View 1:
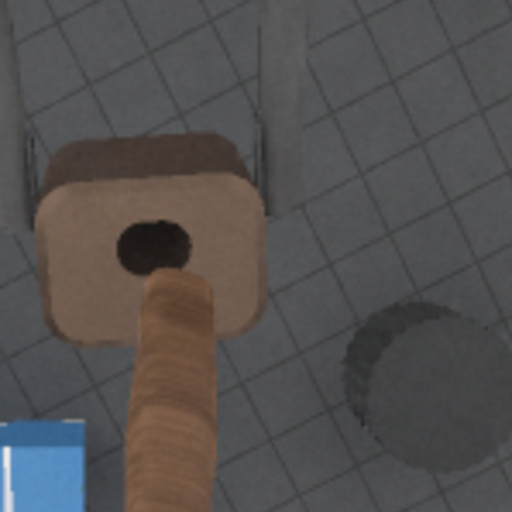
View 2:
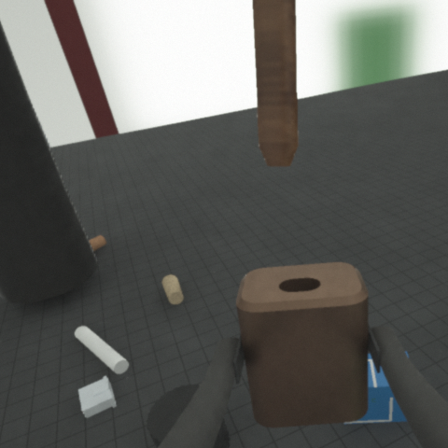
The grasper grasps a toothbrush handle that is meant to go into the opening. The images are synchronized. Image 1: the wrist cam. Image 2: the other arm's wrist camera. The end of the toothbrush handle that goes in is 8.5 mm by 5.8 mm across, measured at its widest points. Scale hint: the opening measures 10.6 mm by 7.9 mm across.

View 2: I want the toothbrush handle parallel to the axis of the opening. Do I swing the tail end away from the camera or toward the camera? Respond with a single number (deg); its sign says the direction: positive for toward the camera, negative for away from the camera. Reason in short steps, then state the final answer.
If it were straight, the toothbrush handle would be seen about 82° from end-on
It's seen about 84° from end-on
Its tail end leans 84 - 82 = 2° away from the camera, so its leading end points toward the camera
So: 2
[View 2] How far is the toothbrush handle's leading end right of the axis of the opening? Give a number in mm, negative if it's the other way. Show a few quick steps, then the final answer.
Leading end at (278, 165), opening at (299, 284)
Gap along the axis ≈ 29.8 mm
Pushed straight in, it lands at (290, 290)
Its miss has a component of 9.9 px left
Scale that way ≈ 4.02 px/mm
Offset = 9.9 / 4.02 = 2.5 mm
So: -2.5
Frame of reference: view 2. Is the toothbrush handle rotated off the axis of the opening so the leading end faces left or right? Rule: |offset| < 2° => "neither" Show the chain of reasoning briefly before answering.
Leading end at (278, 165)
20 mm back along its center line: (275, 59)
If it were straight, that would be at (269, 59)
The difference has a component of 6.4 px right
At about 5.14 px/mm, that's 6.4 / 5.14 = 1.2 mm
Its tail end leans asin(1.2 / 20) = 3° that way, so its leading end points left
So: left
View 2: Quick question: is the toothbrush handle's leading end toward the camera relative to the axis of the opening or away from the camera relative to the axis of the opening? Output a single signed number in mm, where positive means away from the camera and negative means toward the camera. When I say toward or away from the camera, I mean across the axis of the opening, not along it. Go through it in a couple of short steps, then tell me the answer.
View 2: leading end at (278, 165), opening at (299, 284)
View 1: leading end at (179, 283), opening at (154, 248)
Let g be the gap along the axis, d the offset away from view 2's camera, and s the offset to the right in view 2
s ≈ -2.5 mm
In view 2 it looks 25.8 mm out along the axis: 0.9 g + 0.43 d + 0.01 s = 25.8
In view 1 it looks 4.5 mm out along the axis: 0.24 g + 0.97 d - 0.03 s = 4.5
Solving: g = 30.1 mm, d = -2.9 mm
So: -2.9
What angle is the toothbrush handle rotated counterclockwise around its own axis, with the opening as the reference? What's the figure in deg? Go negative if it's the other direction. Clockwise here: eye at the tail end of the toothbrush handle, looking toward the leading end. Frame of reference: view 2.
-21
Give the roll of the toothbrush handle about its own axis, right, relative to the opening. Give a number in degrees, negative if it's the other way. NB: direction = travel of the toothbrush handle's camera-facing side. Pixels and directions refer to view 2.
-21
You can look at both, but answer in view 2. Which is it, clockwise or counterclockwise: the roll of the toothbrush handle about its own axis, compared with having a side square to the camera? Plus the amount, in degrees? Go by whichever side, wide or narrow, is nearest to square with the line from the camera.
22° clockwise
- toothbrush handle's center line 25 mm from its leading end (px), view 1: (175, 355)
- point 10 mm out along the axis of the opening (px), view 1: (156, 266)
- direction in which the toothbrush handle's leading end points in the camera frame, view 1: [0.04, -0.39, 0.92]
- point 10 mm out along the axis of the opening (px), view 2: (296, 247)
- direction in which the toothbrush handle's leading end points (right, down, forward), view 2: [0.01, 0.93, 0.38]
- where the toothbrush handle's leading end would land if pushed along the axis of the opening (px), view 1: (170, 228)
